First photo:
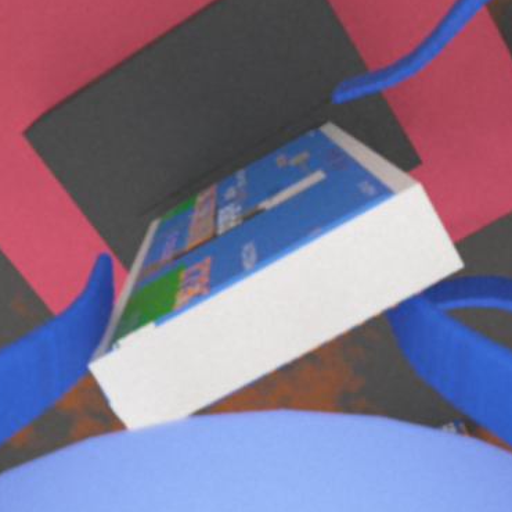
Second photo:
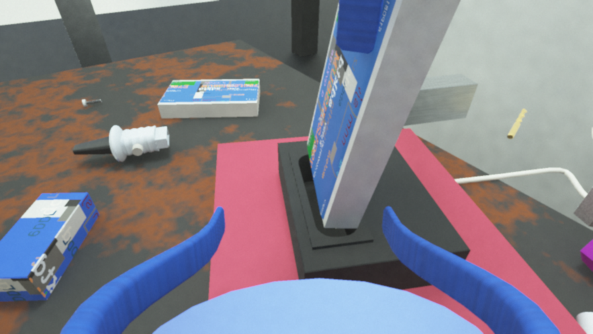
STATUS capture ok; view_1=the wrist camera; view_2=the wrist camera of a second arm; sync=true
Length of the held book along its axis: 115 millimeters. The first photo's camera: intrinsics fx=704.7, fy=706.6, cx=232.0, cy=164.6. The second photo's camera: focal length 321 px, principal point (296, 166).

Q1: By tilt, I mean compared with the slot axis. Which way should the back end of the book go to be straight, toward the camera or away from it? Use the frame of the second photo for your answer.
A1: Away from the camera, by 3.0°.

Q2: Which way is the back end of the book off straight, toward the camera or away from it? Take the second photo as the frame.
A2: Toward the camera, by 3.0°.

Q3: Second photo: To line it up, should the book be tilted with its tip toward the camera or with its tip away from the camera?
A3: Tilt it 3.0° with its tip toward the camera.

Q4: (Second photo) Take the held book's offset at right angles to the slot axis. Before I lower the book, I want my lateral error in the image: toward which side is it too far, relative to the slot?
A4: The right.

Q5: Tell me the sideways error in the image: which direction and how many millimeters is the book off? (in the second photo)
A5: Right, 2 mm

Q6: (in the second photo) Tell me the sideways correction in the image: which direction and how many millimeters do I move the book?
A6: Left, 2 mm

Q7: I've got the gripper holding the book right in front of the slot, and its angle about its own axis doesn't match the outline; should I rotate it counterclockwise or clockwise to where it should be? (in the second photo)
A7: Rotate it 3.0° counterclockwise.

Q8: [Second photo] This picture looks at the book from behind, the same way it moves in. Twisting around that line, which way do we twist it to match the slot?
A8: Counterclockwise.

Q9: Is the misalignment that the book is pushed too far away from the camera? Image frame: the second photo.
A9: Yes

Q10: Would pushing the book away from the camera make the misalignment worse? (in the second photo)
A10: Yes

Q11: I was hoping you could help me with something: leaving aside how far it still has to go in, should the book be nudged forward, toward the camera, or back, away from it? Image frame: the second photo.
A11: forward

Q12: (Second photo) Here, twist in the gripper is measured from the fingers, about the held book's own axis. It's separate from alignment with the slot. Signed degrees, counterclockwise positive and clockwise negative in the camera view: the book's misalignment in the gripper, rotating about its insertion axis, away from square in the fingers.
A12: 29.7°

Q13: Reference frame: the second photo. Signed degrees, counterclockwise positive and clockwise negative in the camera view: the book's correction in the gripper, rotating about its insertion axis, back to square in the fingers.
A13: -29.7°

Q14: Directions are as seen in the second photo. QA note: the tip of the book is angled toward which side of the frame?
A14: Left

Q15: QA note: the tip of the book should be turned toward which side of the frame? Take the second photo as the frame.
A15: Right
